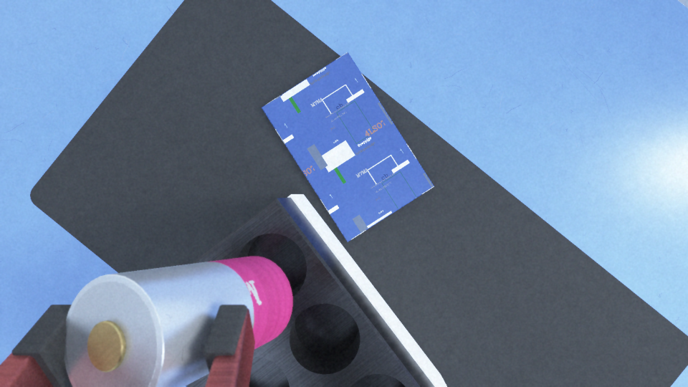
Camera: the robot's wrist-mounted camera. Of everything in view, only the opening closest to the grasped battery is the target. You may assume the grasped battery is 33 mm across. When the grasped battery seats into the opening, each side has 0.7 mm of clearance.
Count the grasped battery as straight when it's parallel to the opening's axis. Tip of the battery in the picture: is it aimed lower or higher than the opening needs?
lower
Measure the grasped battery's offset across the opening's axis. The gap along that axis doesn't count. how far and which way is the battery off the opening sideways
1.3 mm right
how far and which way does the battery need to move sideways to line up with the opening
1.3 mm left
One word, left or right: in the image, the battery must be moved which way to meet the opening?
left
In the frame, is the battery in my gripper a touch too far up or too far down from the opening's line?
down
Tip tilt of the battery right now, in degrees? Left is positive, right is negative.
-20°
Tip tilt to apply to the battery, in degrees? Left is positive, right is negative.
+20°
